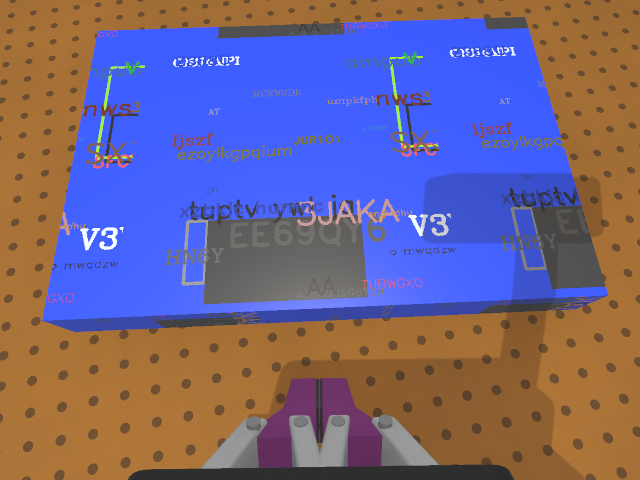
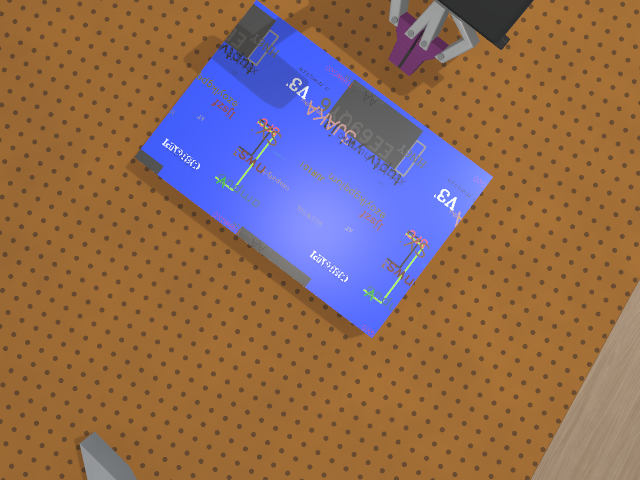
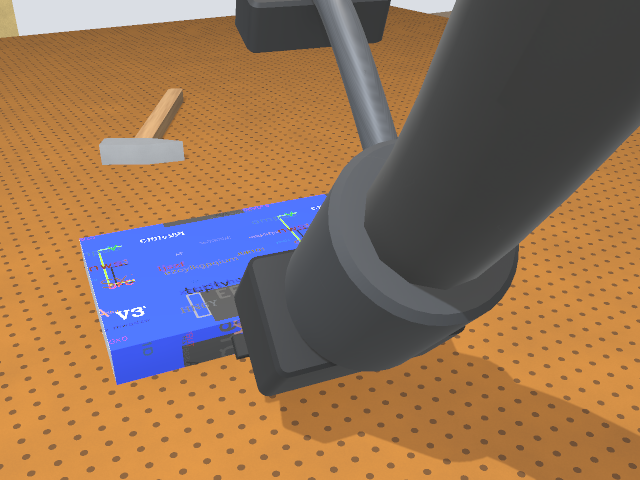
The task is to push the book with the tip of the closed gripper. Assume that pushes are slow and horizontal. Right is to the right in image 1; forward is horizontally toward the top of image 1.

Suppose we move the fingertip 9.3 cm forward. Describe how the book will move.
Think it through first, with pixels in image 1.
The push goes from [319, 395] to [320, 180].
In image 1, it goes mostly up.
The center of mass is at [319, 160].
The push's line passes through the center of mass.
Pushing up, through the center of mass, slides it with almost no turn.
Answer: It slides along with almost no turn.

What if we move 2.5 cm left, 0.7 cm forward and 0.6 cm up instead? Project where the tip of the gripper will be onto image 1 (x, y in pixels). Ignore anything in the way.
[252, 375]

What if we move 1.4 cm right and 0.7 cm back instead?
[356, 416]

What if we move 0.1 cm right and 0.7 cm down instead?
[320, 395]

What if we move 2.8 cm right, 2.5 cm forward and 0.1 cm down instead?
[388, 330]
